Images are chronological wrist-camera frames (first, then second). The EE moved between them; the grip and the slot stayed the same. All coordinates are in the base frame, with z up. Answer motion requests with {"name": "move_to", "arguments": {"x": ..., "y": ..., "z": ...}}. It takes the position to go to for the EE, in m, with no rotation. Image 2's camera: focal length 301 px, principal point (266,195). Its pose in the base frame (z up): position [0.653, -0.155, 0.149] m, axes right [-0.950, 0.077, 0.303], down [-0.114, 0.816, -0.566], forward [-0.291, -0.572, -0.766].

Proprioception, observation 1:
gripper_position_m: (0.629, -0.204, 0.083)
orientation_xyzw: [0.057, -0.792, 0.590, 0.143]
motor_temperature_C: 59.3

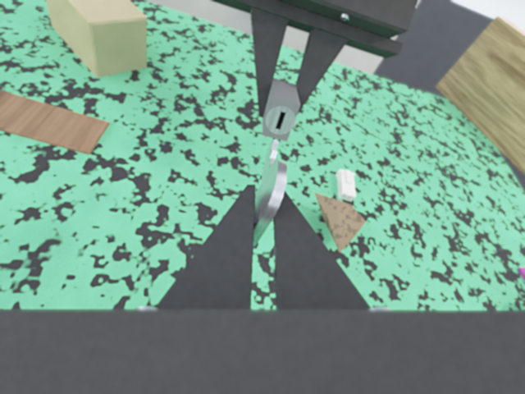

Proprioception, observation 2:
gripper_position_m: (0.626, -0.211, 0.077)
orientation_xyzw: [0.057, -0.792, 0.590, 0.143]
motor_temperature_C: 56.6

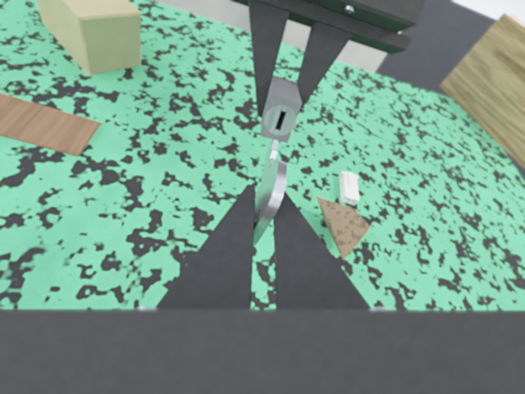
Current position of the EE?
(0.626, -0.211, 0.077)

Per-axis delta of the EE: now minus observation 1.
(-0.003, -0.007, -0.006)
